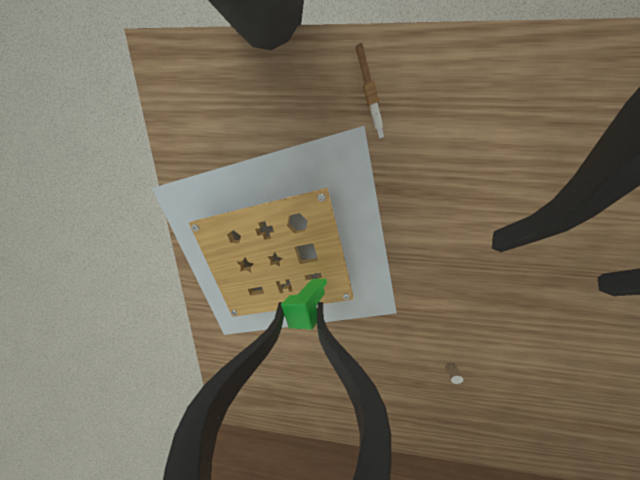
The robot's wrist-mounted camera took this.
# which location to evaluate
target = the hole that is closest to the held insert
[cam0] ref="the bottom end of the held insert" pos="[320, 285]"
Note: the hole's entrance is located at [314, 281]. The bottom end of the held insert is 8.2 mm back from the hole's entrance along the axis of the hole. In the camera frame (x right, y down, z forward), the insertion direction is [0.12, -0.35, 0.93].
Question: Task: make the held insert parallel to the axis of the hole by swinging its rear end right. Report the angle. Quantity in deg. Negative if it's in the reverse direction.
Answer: +15.6

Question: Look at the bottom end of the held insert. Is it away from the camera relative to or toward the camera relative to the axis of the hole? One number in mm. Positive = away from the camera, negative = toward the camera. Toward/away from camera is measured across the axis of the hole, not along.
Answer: -2.6
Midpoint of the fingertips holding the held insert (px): [301, 305]
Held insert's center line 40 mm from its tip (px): [299, 313]
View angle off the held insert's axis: 36.7 degrees
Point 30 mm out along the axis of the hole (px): [309, 302]
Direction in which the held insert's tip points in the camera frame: [0.38, -0.29, 0.88]
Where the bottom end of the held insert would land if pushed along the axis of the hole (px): [321, 280]
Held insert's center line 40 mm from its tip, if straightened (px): [314, 317]
